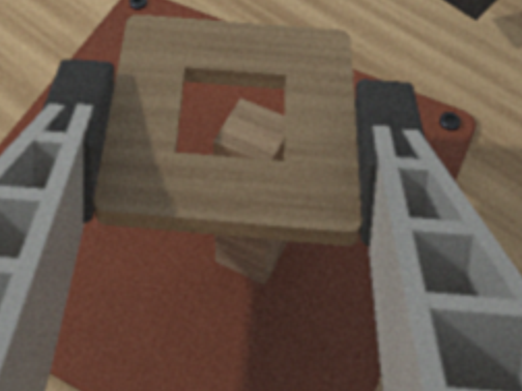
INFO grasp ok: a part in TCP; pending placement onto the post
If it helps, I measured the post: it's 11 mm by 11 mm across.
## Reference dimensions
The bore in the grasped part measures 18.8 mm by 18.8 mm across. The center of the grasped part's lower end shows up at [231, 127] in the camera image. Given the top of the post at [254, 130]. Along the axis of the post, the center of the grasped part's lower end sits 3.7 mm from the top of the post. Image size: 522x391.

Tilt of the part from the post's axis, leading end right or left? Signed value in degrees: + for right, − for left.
-2
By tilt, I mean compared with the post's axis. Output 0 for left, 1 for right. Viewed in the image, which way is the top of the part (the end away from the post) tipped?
1
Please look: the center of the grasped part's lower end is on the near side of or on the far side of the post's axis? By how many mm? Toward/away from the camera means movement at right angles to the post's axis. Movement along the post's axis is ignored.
2 mm to the near side
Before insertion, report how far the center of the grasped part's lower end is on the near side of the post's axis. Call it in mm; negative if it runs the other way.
2
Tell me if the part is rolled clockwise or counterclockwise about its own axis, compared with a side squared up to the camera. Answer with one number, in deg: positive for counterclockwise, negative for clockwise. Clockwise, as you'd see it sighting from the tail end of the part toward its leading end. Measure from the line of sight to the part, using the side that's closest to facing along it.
0
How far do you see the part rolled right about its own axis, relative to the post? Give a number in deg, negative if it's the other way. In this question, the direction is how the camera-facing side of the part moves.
24
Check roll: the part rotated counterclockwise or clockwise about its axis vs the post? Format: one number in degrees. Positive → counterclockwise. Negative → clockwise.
24
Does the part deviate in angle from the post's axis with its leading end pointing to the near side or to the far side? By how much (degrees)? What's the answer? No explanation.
1° to the far side
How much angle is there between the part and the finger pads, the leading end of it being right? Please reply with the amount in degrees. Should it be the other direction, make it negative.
-1
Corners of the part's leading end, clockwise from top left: [128, 28], [348, 44], [359, 247], [93, 225]
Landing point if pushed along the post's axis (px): [231, 140]
